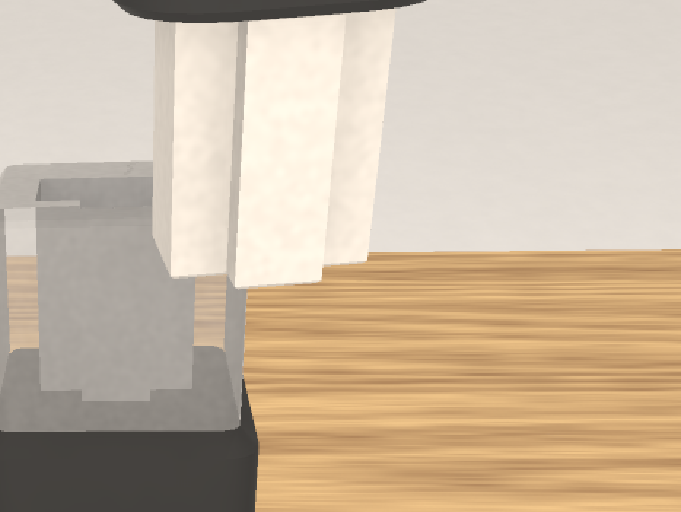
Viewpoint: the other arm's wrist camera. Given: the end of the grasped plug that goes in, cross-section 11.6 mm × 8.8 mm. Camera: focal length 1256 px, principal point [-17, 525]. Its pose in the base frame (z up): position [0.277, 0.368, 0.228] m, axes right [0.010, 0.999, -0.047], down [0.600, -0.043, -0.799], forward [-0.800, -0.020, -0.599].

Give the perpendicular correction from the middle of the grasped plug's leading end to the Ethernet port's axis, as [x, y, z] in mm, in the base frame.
[-20.0, -6.6, -2.9]

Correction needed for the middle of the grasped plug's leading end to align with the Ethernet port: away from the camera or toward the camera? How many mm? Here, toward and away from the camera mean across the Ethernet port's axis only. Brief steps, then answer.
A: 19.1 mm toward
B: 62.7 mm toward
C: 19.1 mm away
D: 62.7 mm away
Tip at [255, 251], Ethernet port at [116, 188]
Gap along the axis ≈ 0.7 mm
Pushed straight in, it lands at [255, 262]
Its miss has a component of 75.5 px toward the camera
Scale that way ≈ 3.96 px/mm
Offset = 75.5 / 3.96 = 19.1 mm
Answer: C

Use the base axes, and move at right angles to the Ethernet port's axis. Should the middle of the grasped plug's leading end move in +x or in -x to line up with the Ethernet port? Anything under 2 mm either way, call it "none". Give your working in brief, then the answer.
Move right ≈ -9.4 mm, along [0.14, 0.99, 0.02]
Move away from the camera ≈ 19.1 mm, along [-0.98, 0.14, -0.14]
x: -9.4 × 0.14 + 19.1 × -0.98 = -20.0 mm
Answer: -x

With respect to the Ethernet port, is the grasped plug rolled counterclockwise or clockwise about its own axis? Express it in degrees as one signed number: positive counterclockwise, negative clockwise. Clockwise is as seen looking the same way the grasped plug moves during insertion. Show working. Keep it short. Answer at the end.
Across its tip, its midline runs from [161, 258] to [350, 243]
Matched to the Ethernet port, that would run from [159, 253] to [353, 248]
So it's rolled about 8° counterclockwise
Answer: 8

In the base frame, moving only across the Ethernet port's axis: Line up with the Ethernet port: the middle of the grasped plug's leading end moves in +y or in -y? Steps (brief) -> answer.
Move right ≈ -9.4 mm, along [0.14, 0.99, 0.02]
Move away from the camera ≈ 19.1 mm, along [-0.98, 0.14, -0.14]
y: -9.4 × 0.99 + 19.1 × 0.14 = -6.6 mm
Answer: -y

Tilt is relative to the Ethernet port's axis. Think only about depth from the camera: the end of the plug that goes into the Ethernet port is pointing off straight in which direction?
Away from the camera

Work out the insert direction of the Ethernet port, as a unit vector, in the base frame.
[0.14, 0.00, -0.99]

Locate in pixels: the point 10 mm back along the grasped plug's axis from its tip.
[265, 83]

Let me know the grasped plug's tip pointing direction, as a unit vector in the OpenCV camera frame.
[0.07, 0.82, 0.57]

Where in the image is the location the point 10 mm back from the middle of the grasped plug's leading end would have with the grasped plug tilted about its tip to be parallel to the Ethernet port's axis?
[265, 79]
